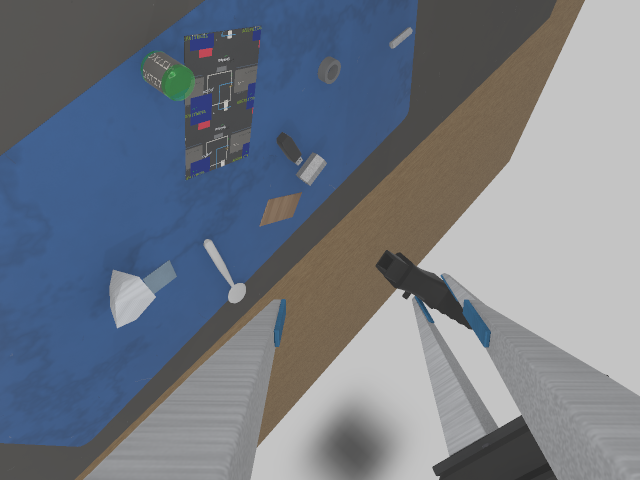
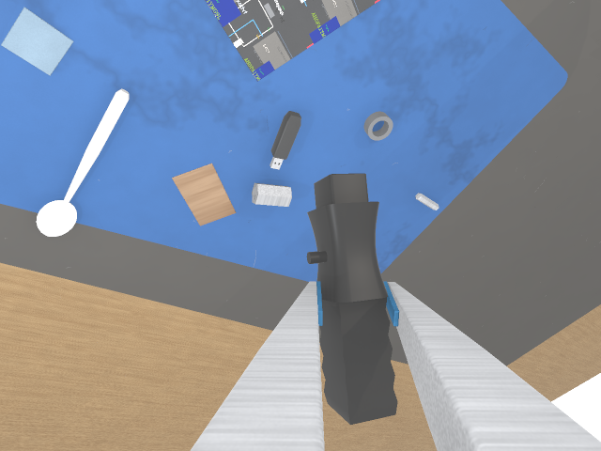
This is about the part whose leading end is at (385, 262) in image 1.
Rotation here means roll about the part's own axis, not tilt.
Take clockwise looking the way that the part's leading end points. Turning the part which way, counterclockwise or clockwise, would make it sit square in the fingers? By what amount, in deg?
18° counterclockwise

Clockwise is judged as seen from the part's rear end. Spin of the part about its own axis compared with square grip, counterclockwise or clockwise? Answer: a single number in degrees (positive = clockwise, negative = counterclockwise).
18

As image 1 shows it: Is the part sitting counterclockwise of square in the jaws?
Yes
